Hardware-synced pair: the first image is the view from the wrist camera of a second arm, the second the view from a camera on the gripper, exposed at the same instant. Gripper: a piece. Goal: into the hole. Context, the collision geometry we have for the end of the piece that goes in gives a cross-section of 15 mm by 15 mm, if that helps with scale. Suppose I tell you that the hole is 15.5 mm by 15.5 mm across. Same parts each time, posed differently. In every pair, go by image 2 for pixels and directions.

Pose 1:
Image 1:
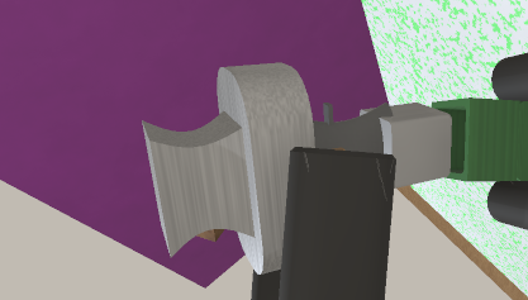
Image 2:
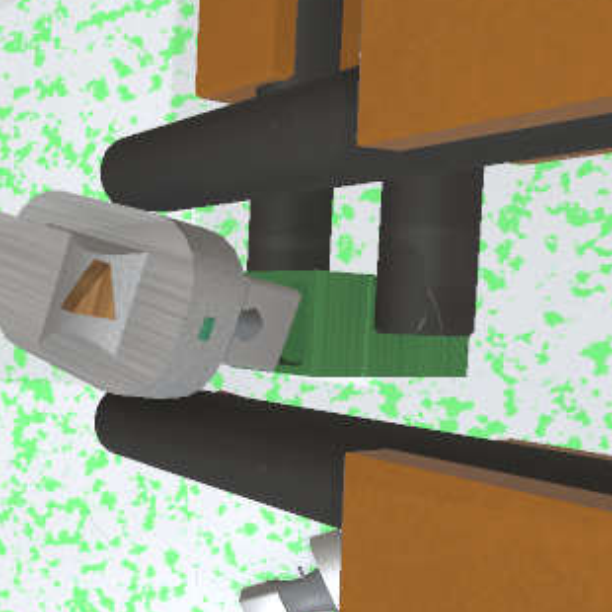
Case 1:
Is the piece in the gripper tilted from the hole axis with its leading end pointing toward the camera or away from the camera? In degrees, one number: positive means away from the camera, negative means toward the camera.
10

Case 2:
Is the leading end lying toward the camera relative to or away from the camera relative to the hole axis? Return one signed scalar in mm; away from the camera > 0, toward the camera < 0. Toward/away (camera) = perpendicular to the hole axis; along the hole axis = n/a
0.1

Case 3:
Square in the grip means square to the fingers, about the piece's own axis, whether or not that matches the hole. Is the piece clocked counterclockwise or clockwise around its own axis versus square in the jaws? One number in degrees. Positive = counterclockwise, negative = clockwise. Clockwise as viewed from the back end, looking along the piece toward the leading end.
-15

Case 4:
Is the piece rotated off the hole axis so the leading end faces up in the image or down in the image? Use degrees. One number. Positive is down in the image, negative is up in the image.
5

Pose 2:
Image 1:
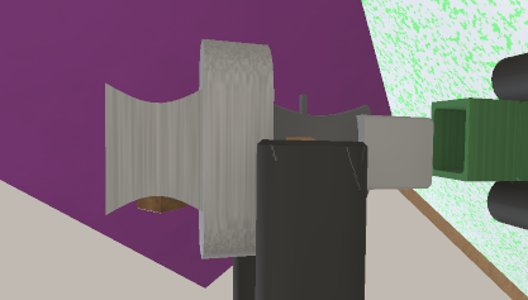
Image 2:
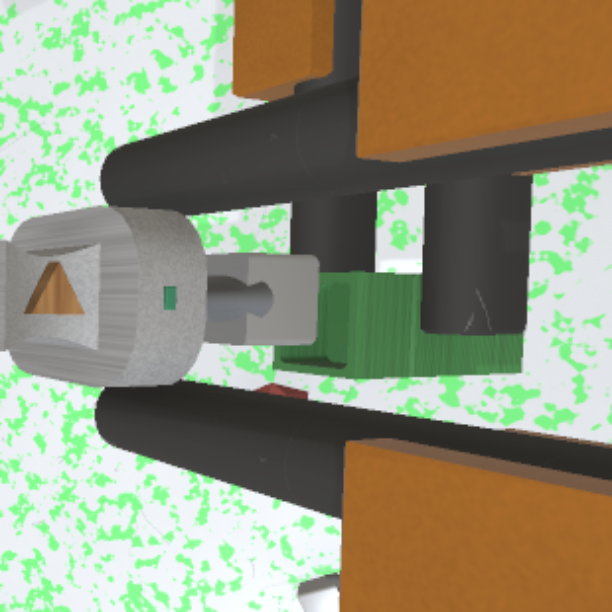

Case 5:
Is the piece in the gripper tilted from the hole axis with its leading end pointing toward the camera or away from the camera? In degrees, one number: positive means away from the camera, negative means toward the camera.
0

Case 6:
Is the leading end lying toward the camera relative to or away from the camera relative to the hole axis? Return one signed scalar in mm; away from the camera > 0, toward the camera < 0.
-3.1

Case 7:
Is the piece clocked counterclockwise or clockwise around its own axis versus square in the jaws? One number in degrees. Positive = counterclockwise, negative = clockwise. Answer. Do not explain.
0

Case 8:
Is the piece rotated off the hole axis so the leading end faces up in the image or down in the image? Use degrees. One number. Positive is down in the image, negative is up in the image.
0

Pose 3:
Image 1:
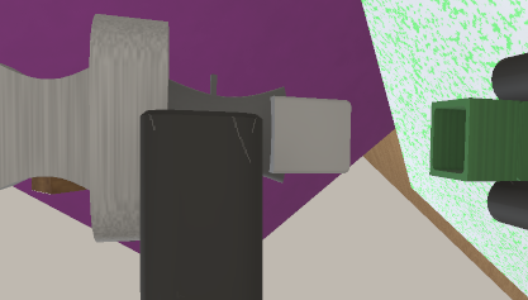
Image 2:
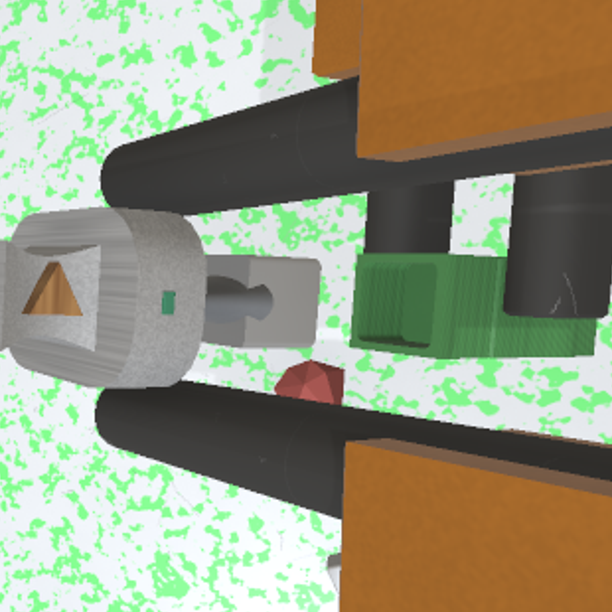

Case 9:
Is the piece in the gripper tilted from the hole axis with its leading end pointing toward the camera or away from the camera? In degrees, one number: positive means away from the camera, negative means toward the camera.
0

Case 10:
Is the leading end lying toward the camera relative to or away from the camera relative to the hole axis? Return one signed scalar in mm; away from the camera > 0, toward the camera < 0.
0.0

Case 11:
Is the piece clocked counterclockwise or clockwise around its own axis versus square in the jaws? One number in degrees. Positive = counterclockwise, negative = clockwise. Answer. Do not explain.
-3

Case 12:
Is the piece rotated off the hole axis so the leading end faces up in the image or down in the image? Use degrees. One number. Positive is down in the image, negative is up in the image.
0

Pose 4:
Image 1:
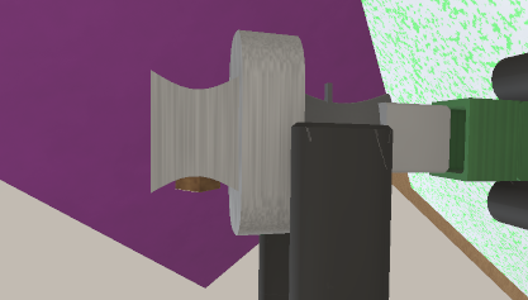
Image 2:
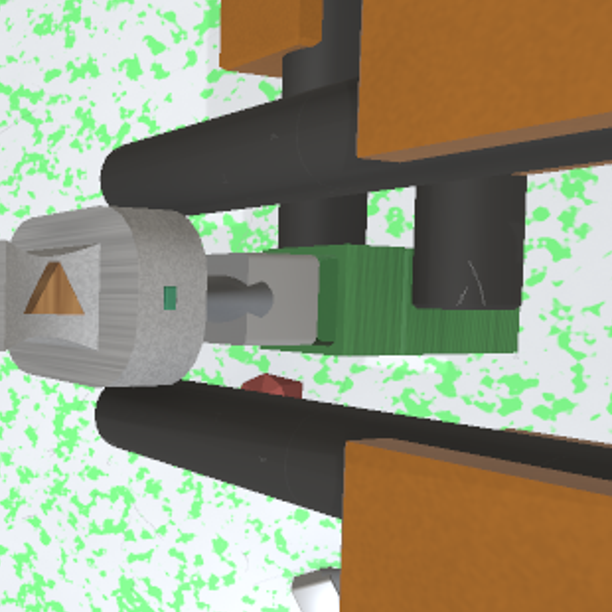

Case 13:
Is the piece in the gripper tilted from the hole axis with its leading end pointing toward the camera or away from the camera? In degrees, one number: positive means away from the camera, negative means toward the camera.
0

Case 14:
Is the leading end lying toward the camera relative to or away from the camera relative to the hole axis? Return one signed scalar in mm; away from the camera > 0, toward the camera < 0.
0.0

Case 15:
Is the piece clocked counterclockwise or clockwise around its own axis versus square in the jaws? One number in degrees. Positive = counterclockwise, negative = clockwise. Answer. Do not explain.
0

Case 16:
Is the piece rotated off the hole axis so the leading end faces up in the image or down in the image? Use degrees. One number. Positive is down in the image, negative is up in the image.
0
